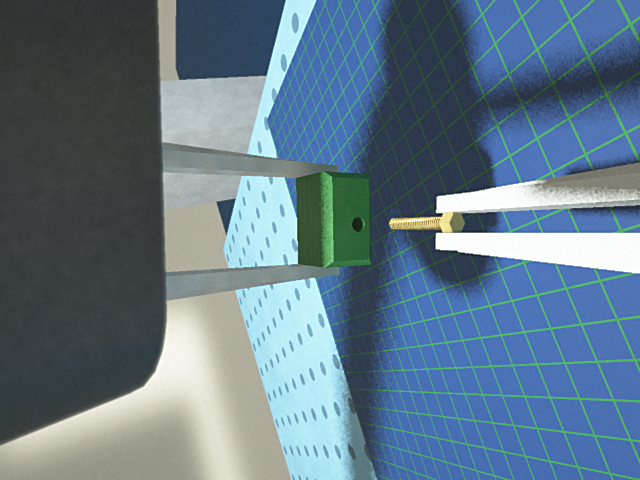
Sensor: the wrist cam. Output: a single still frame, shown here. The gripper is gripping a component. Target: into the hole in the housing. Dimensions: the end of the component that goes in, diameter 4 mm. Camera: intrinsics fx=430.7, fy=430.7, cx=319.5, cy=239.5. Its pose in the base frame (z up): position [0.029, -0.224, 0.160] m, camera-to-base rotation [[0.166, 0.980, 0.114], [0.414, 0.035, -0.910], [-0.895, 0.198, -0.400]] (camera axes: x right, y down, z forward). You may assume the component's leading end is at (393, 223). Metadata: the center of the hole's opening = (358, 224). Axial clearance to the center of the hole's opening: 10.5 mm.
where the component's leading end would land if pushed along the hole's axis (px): (375, 224)
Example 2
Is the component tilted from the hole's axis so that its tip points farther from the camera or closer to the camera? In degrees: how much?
farther, 1 degree
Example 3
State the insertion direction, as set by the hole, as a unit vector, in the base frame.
[0.00, -1.00, 0.10]
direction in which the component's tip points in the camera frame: [-0.48, -0.03, 0.87]
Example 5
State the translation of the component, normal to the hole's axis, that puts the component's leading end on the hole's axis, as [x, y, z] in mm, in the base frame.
[-1.3, 0.7, 7.5]
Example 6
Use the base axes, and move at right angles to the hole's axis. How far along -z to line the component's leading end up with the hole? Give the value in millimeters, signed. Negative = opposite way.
-7
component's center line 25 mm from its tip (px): (447, 223)
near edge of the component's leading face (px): (389, 223)
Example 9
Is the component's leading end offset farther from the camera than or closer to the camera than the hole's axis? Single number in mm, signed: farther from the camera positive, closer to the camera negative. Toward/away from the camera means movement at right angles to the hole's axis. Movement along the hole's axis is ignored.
8
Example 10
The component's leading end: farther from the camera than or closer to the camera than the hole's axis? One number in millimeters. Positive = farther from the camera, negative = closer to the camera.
8
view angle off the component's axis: 39 degrees
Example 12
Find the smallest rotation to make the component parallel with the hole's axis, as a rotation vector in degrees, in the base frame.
[-1, 0, 1]
